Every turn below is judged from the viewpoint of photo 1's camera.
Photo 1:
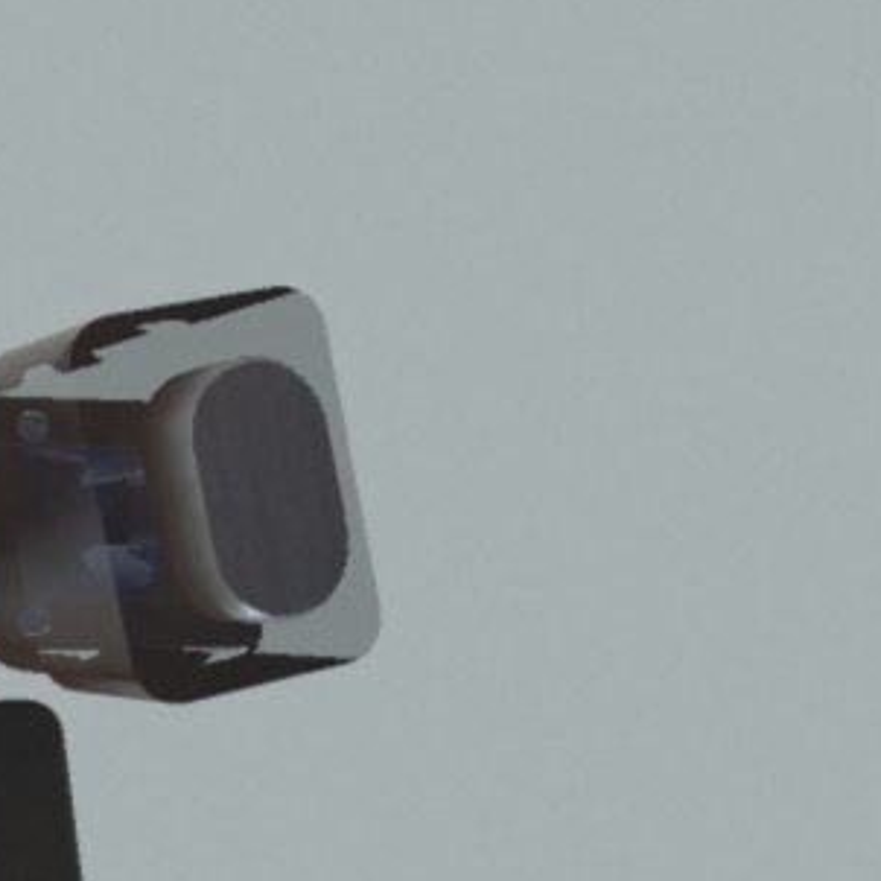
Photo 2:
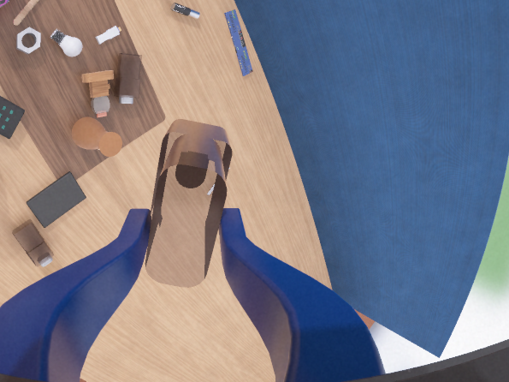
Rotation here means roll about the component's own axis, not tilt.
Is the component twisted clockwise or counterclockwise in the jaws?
Counterclockwise
